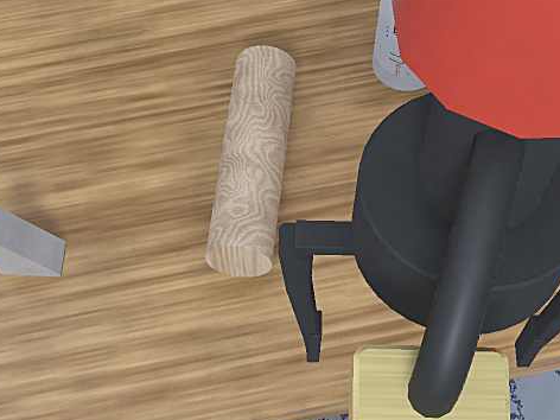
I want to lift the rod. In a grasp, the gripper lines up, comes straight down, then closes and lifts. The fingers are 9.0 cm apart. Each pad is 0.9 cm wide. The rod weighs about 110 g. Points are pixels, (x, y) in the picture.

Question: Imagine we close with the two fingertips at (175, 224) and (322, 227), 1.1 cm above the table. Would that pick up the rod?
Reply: Yes.
